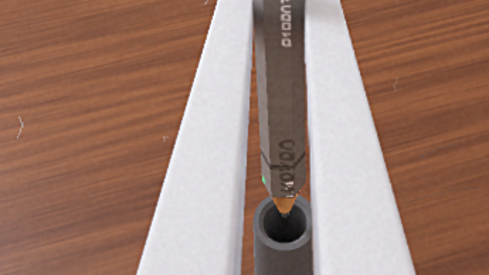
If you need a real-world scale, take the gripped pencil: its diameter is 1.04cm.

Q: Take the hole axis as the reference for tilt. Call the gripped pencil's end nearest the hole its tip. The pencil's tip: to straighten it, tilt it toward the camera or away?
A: Away, by 3.3°.
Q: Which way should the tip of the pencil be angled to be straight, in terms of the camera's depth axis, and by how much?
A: Away from the camera, 3.3°
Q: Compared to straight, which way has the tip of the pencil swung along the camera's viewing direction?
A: Toward the camera
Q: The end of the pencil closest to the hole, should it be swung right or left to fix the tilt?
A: It should be swung left.
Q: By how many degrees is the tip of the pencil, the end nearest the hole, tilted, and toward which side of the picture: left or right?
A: 1.5° to the right
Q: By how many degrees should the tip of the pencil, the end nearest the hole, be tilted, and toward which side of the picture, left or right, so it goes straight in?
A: 1.5° to the left
